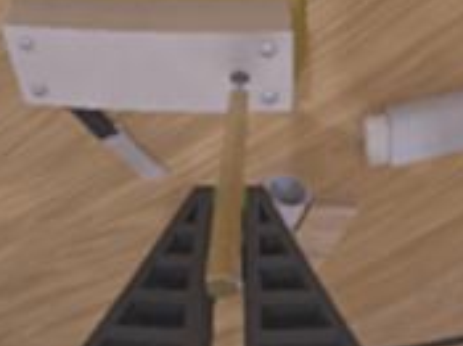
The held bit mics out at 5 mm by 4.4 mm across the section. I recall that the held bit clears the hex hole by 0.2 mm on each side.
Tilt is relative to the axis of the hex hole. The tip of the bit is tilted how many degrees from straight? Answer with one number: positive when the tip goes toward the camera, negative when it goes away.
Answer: -21.5°
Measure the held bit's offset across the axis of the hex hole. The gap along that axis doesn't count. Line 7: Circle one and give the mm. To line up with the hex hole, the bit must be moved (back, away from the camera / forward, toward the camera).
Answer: Forward, toward the camera, 2.3 mm
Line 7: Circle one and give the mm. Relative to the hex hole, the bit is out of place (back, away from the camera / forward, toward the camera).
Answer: Back, away from the camera, 2.3 mm
